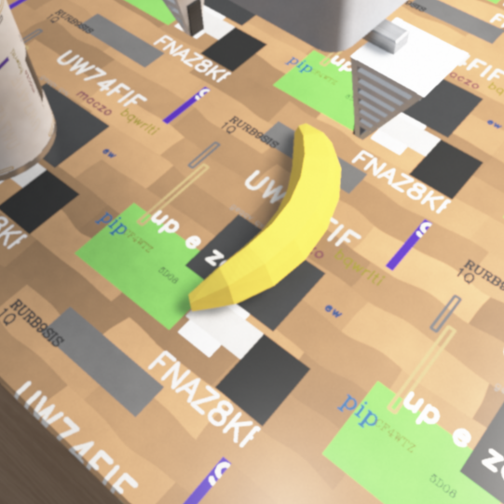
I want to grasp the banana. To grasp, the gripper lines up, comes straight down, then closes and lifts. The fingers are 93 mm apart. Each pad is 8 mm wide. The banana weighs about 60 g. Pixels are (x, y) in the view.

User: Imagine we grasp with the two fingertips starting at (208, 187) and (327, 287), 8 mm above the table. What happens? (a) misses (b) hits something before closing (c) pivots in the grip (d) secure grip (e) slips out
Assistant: d
